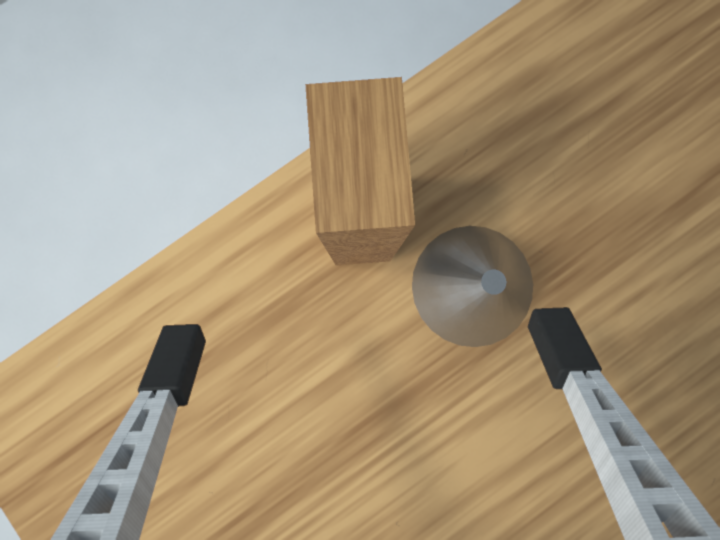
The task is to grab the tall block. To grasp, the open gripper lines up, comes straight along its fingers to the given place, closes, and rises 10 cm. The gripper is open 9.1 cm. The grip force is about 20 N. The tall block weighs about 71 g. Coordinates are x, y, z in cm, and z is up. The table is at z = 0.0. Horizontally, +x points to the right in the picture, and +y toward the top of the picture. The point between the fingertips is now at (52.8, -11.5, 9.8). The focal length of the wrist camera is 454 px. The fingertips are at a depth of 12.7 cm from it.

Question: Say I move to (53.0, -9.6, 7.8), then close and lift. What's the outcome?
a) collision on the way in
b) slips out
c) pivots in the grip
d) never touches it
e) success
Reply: d
